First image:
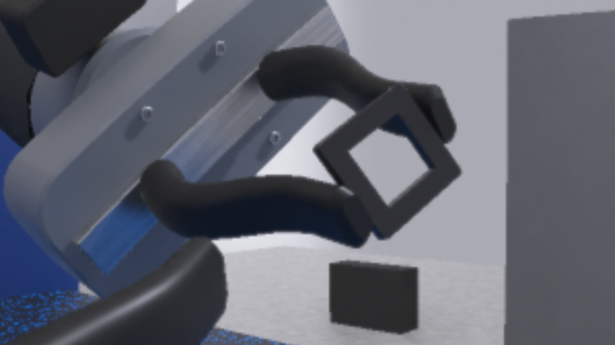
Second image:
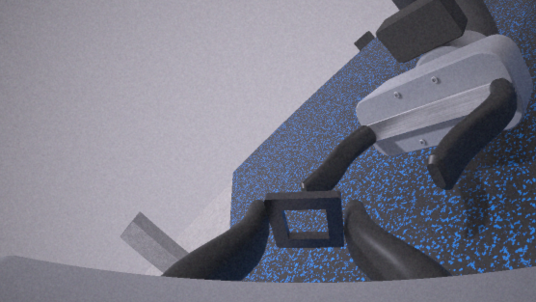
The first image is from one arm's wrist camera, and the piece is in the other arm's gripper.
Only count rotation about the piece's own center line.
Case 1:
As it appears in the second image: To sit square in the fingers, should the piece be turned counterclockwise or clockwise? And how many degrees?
clockwise, 7°
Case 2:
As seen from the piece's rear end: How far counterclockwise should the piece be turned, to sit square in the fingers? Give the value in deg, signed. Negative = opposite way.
-7
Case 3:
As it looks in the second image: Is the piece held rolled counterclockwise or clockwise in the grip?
counterclockwise
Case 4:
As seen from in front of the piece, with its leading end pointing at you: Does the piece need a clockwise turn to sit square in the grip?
no
